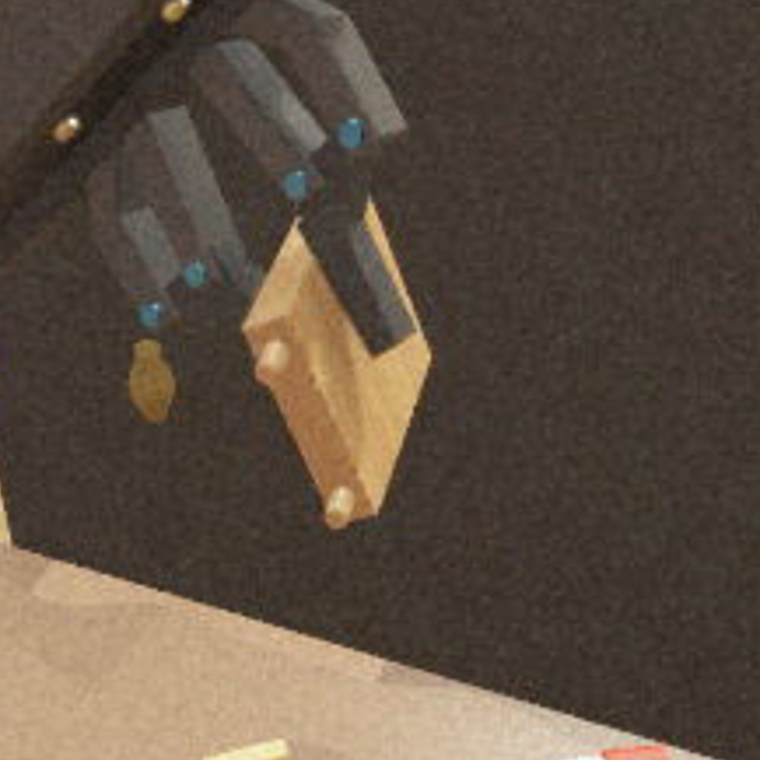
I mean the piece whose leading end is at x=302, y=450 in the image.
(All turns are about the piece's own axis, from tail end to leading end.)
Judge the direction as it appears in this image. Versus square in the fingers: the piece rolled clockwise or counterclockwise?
clockwise
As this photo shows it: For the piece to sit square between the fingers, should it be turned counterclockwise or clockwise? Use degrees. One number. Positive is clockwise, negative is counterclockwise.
-19
